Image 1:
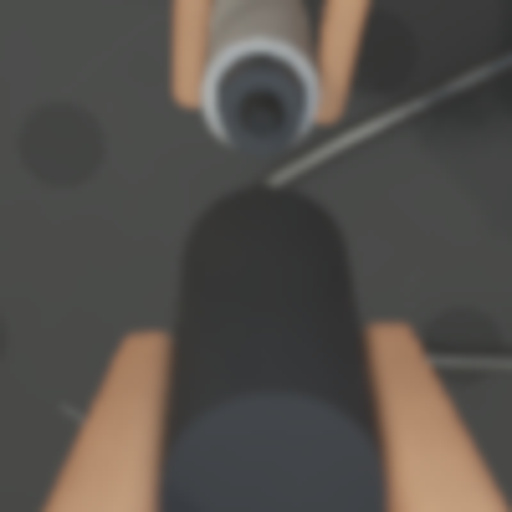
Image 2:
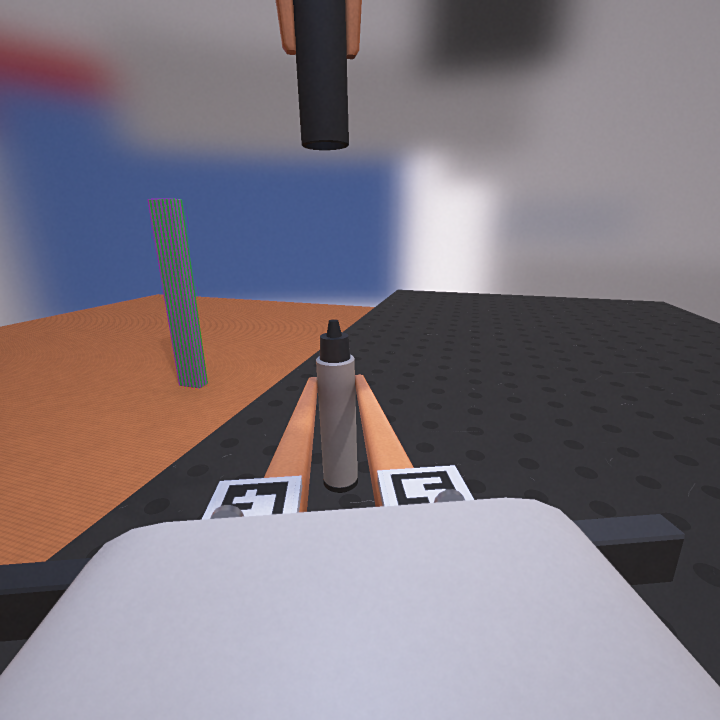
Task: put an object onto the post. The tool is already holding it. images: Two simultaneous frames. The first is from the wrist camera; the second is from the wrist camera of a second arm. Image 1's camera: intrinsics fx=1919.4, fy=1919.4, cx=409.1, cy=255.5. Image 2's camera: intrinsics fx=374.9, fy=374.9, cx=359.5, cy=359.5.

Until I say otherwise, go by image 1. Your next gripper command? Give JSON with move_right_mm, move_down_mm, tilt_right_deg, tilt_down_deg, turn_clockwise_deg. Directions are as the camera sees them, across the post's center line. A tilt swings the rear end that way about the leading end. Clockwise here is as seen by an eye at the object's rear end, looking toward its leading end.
{"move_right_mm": 0.0, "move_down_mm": 0.0, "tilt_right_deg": 0, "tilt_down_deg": 0, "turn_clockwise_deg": 0}
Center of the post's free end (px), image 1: (261, 123)
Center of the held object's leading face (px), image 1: (266, 264)
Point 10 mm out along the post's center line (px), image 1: (262, 142)
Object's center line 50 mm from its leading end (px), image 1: (272, 477)
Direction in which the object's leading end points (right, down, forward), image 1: [-0.08, -0.29, 0.95]
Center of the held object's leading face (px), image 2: (325, 146)
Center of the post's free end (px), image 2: (333, 320)
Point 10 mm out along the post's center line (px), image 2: (332, 294)
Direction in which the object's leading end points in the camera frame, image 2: [0.02, 0.94, 0.34]
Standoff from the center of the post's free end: 59.0 mm
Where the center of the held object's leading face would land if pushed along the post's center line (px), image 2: (333, 320)
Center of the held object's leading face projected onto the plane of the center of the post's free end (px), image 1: (261, 123)
